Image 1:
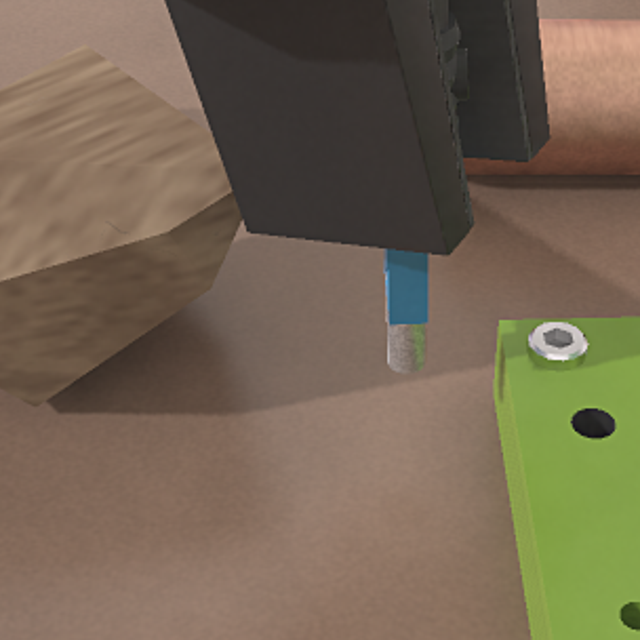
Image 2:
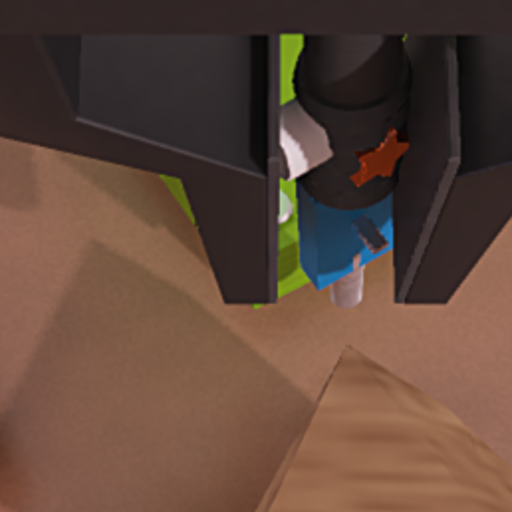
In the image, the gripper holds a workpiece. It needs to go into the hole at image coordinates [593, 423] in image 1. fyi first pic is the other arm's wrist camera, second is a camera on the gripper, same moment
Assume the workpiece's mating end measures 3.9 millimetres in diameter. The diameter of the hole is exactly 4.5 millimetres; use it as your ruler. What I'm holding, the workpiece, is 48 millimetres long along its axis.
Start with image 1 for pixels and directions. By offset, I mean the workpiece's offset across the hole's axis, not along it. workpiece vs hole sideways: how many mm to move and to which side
19.2 mm, right

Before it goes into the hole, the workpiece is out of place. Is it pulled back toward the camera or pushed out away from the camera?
Pushed out

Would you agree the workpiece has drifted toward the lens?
No

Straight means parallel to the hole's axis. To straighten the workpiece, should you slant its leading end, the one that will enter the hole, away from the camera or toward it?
away

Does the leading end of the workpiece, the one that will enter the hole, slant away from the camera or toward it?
toward

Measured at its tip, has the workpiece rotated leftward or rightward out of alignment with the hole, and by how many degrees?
Rightward, 2.2°
